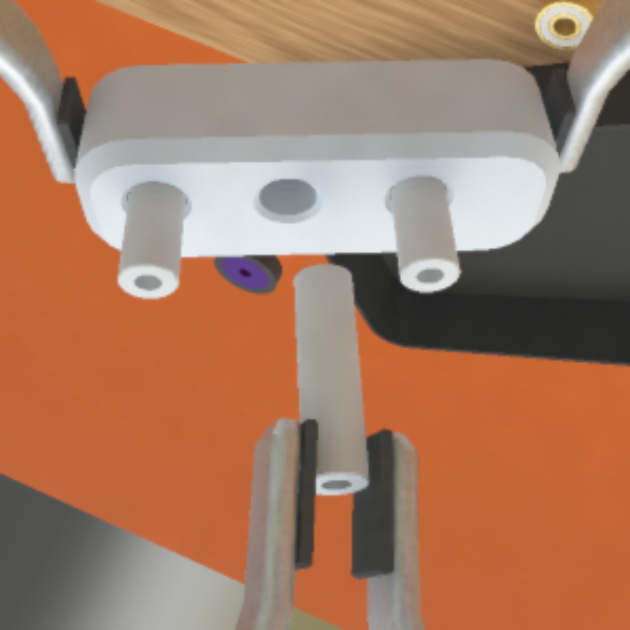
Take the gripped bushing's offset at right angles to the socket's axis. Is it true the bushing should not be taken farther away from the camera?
Yes
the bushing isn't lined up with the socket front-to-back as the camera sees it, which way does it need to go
forward, toward the camera
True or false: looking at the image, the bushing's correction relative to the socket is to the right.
False
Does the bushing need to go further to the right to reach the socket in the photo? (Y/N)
N
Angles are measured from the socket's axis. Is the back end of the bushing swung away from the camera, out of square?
Yes
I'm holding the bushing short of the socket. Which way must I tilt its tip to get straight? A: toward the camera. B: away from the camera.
B
